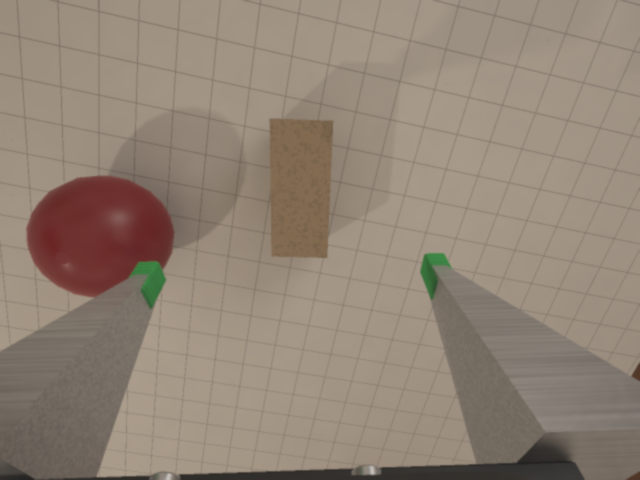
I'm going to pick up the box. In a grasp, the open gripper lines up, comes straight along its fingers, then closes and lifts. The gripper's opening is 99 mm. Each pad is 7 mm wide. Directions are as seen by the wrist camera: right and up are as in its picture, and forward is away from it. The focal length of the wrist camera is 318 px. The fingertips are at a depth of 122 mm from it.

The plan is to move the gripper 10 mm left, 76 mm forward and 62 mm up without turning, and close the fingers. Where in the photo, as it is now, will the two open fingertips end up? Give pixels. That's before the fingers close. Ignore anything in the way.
[207, 160] and [366, 155]

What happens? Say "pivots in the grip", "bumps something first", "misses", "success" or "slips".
success

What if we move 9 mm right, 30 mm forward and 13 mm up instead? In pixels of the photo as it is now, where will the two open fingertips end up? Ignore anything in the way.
[212, 236] and [419, 230]

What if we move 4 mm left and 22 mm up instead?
[153, 212] and [411, 205]
